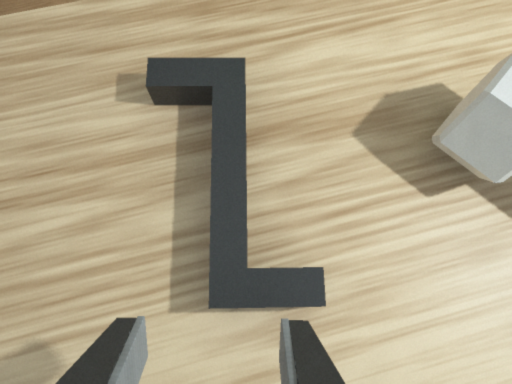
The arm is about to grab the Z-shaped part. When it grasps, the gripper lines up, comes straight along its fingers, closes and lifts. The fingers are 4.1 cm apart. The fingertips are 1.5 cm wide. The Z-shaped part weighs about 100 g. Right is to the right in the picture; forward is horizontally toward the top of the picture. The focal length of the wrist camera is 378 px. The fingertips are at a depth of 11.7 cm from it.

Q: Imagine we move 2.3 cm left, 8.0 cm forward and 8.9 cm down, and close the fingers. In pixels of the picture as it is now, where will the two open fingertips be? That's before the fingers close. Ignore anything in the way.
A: (156, 178) and (225, 180)

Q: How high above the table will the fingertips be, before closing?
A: 1.5 cm

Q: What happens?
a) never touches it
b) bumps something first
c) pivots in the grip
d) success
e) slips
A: b

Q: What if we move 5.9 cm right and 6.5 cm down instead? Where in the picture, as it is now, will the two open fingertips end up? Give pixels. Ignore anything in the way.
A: (306, 323) and (392, 325)
